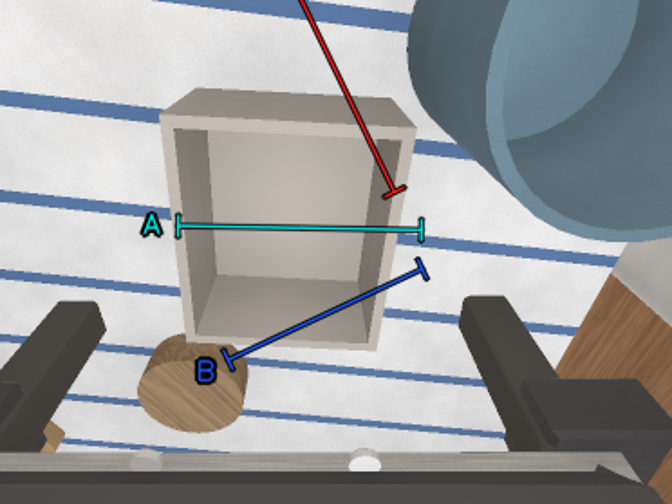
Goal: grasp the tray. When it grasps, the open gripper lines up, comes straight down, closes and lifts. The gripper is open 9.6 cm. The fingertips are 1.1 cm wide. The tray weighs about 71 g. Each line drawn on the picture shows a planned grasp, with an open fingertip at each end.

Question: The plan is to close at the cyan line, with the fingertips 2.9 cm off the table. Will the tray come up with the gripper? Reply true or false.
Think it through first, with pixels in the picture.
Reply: Open fingertips: (178, 225) and (421, 229)
Way in: clear.
The fingers overlap it by 1.8 cm from their tips.
Width at the pads: 7.8 cm
Once gripped, the pads press on it head-on.
Weight: about 71 g
Center of mass: (288, 216), 0.1 cm horizontally from the middle of where it's gripped
The pads can hold that.
Answer: true
